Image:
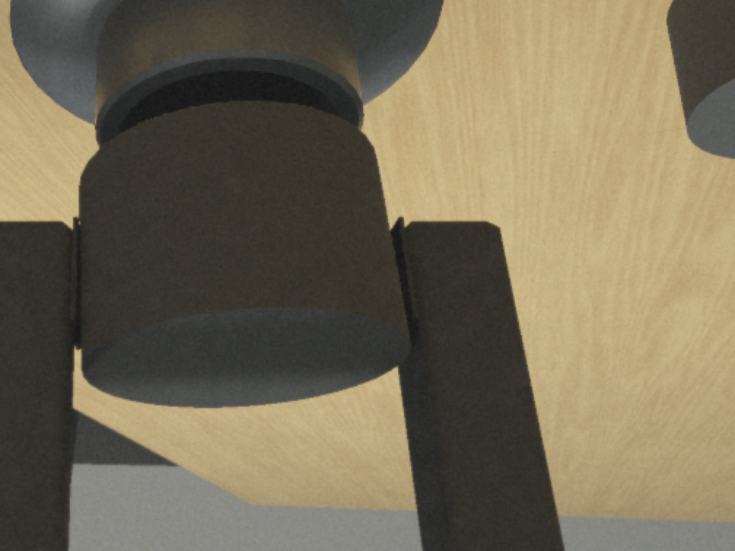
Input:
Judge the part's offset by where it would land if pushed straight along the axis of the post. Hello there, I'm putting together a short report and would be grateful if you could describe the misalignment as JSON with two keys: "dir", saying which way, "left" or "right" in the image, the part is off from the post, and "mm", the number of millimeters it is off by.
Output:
{"dir": "left", "mm": 0.7}

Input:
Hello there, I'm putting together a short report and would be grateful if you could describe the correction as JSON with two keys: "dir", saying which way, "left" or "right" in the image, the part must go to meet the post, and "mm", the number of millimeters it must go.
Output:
{"dir": "right", "mm": 0.7}

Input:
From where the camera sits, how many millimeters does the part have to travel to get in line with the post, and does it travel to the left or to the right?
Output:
0.7 mm, to the right

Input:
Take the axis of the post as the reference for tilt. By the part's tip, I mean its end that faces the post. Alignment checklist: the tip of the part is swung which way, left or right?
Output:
left

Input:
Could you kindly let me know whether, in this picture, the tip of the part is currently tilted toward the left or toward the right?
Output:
The tip is tilted toward the left.

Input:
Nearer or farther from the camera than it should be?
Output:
farther

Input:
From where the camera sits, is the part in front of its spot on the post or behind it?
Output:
behind
